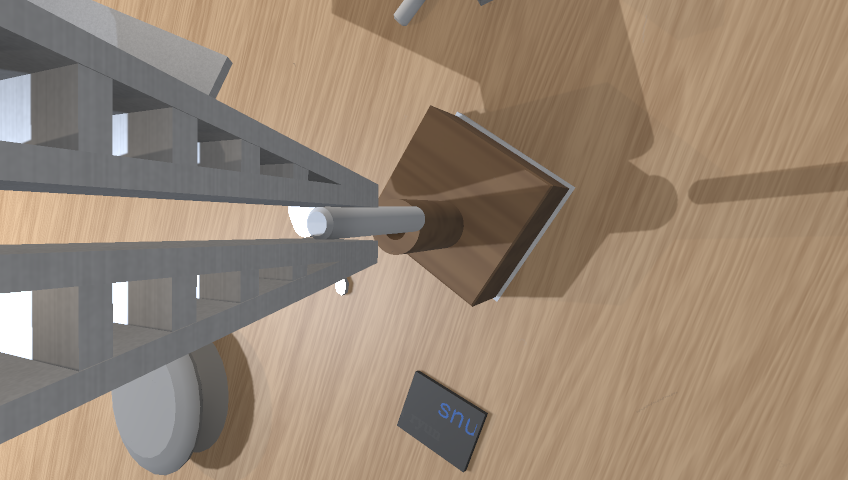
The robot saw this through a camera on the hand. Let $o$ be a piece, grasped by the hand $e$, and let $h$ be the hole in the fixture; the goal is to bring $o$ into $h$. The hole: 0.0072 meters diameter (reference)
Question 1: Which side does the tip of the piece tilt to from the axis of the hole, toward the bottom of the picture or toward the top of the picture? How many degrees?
0.8° up
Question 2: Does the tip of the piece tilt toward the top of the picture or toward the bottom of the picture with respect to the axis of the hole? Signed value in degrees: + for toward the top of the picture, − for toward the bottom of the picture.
0.8
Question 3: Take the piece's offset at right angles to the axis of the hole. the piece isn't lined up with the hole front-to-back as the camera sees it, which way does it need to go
back, away from the camera
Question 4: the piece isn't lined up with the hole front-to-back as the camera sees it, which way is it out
forward, toward the camera
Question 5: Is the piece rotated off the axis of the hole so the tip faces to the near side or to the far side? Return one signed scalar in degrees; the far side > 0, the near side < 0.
-0.1
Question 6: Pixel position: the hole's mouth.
[395, 226]
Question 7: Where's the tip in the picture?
[415, 218]
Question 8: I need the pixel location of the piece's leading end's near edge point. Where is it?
[423, 218]
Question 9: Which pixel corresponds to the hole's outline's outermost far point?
[383, 227]
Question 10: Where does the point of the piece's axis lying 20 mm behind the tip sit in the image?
[373, 220]
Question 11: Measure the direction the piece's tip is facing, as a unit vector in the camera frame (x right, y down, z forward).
[0.46, -0.06, 0.88]
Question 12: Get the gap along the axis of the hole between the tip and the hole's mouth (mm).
3.5
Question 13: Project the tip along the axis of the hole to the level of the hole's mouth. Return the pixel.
[421, 218]
